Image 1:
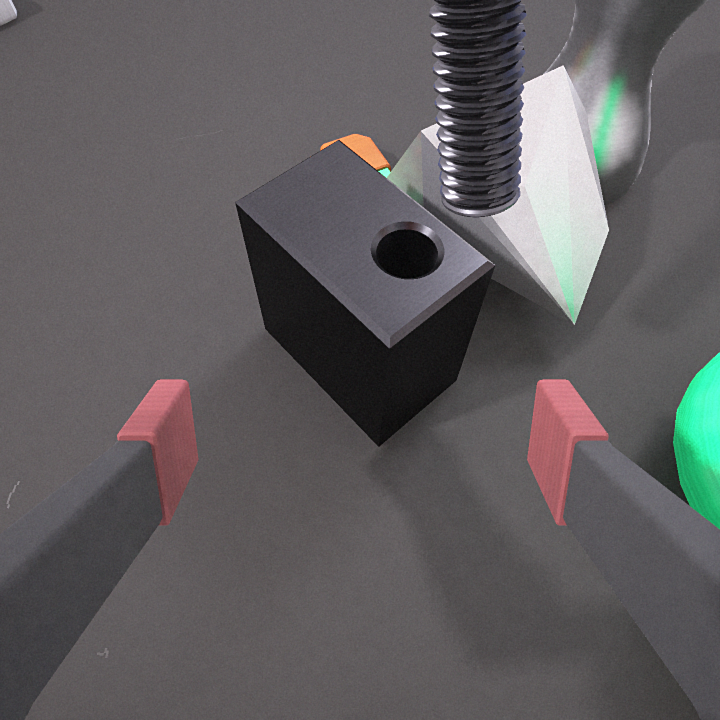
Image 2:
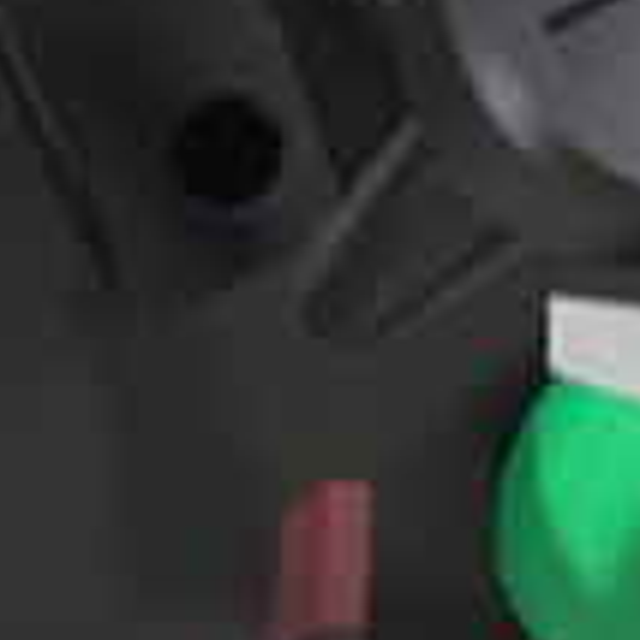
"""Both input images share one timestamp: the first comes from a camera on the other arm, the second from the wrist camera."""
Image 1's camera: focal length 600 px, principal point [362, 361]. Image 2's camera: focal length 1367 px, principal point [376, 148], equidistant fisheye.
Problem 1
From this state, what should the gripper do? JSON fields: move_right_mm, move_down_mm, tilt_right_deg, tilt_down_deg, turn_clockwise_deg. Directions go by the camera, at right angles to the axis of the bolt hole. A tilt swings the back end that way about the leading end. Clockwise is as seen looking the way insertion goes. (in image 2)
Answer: {"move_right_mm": -7.3, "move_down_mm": -15.7, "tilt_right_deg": 4, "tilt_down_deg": 20, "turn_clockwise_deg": 0}
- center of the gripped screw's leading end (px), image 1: [479, 198]
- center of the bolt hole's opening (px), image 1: [407, 249]
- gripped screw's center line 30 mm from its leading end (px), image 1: [477, 36]
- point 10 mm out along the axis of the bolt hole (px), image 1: [410, 223]
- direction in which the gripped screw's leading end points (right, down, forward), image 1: [0.15, 0.72, 0.68]
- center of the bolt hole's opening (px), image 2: [232, 155]
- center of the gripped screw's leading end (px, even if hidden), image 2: [343, 292]
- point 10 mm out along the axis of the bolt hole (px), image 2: [248, 160]
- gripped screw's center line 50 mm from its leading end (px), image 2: [457, 192]
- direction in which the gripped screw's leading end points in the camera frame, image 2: [-0.23, 0.29, 0.93]
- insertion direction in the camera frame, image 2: [-0.31, -0.05, 0.95]
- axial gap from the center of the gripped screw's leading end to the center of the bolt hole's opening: 31.8 mm
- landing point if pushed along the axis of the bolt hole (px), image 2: [281, 259]
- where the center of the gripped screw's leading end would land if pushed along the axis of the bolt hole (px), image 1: [455, 290]

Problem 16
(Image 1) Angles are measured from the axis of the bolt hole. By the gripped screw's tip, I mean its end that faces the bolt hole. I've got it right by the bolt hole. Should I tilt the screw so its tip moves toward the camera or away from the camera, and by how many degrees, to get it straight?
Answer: Tip away from the camera, 16°

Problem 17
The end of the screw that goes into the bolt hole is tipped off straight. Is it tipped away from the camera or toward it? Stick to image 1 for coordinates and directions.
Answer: toward
